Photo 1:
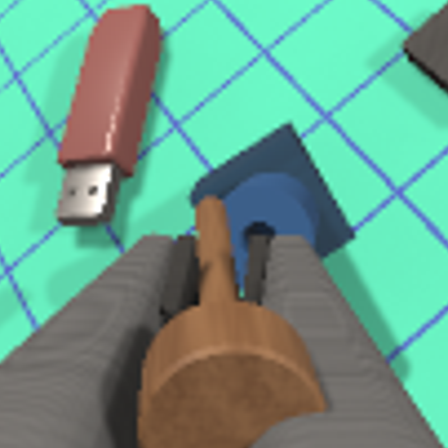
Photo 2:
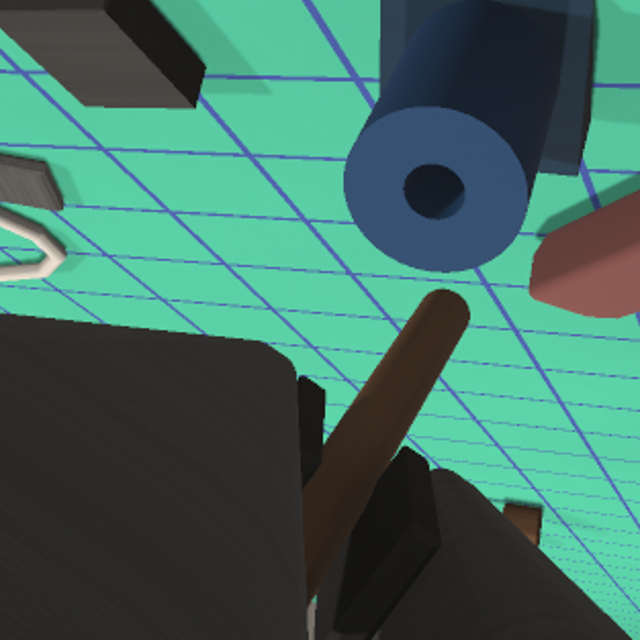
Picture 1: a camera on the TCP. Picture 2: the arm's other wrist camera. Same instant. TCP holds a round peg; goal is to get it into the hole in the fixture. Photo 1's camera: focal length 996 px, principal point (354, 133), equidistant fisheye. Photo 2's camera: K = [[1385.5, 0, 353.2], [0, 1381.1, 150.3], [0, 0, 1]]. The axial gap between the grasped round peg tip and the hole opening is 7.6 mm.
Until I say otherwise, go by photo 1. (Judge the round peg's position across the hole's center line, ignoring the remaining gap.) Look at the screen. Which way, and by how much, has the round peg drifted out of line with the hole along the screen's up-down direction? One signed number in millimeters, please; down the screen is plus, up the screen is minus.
-5 mm

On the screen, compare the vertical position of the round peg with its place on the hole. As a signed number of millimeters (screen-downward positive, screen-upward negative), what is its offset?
-5 mm

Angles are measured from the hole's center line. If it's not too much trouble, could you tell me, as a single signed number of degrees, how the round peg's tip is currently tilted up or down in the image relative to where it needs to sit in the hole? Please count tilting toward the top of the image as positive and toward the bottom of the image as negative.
+8°

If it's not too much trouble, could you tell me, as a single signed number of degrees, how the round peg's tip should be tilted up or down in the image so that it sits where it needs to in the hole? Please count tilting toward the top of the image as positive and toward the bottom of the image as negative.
-8°

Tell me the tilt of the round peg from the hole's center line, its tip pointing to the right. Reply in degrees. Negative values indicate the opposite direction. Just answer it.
-9
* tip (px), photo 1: (211, 212)
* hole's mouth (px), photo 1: (259, 240)
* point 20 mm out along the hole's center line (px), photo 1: (246, 261)
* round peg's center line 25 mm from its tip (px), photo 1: (216, 262)
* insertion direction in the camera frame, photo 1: [-0.01, -0.04, 1.00]
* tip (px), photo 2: (444, 313)
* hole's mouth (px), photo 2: (434, 191)
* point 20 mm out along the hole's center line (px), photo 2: (387, 311)
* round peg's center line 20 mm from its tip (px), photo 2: (384, 409)
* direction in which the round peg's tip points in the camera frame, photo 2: [0.28, -0.24, 0.93]
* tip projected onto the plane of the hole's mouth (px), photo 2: (459, 269)
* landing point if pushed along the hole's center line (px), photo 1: (217, 206)

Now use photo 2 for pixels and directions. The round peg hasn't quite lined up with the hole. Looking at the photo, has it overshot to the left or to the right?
It has overshot to the right.

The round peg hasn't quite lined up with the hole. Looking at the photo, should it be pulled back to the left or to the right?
It should be pulled back to the left.
